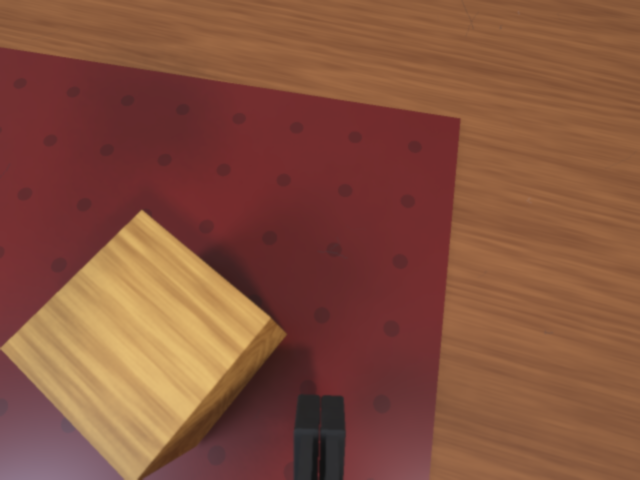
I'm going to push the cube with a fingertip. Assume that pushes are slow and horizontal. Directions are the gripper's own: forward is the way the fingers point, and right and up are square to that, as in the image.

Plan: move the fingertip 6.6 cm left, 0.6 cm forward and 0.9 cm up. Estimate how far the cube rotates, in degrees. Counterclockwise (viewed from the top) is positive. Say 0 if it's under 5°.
-36

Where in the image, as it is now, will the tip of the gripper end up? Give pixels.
[137, 382]

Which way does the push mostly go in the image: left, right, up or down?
left

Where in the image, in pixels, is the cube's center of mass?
[171, 339]

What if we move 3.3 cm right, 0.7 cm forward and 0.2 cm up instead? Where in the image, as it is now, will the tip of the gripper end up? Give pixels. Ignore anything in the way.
[412, 407]

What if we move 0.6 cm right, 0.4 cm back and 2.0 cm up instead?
[339, 383]
